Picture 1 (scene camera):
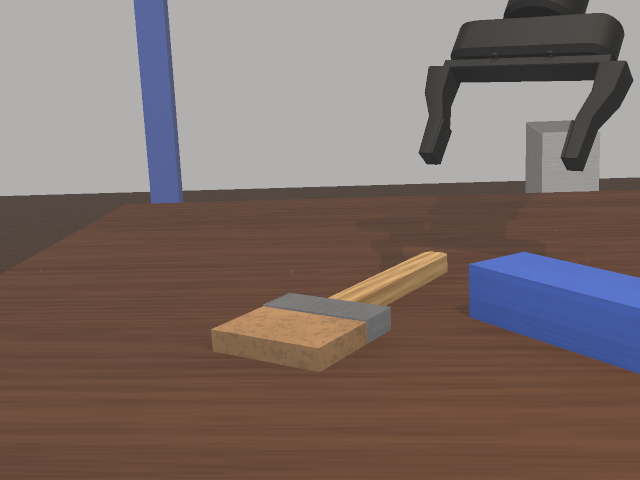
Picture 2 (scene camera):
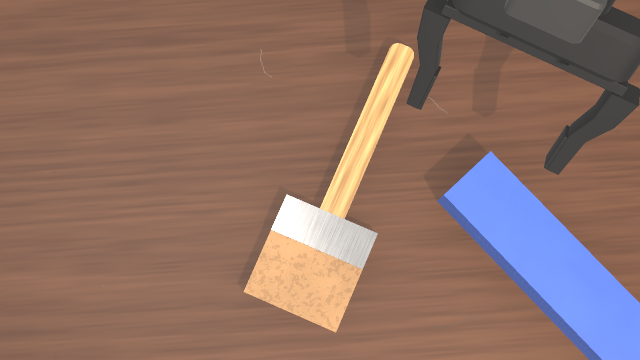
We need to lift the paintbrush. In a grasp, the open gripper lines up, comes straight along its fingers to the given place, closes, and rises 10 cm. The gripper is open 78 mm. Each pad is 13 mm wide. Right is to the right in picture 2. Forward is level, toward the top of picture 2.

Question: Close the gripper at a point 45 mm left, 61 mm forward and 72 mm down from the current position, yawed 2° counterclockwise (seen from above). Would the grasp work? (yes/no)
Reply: yes
